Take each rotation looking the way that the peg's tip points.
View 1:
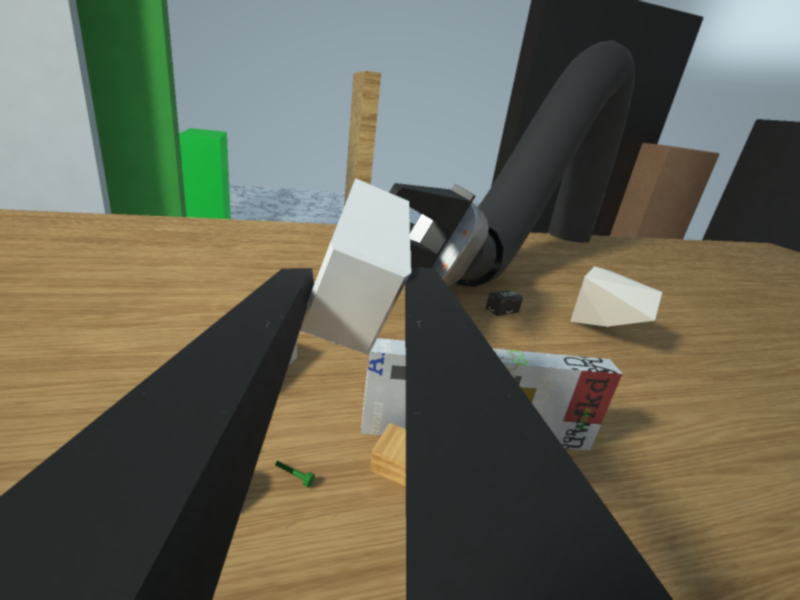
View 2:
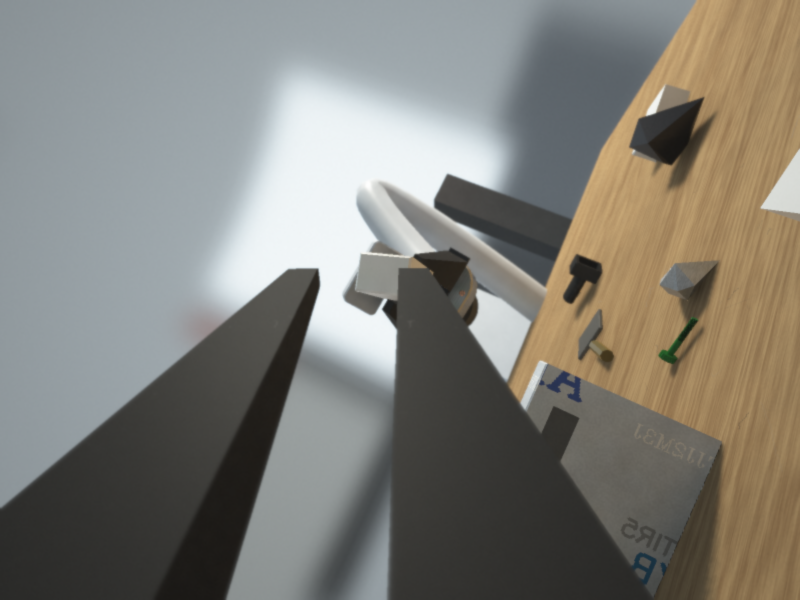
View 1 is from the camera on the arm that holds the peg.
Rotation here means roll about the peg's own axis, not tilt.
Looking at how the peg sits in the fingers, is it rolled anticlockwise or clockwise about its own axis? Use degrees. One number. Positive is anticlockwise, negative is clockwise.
-24.2

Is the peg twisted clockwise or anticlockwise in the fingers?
Clockwise
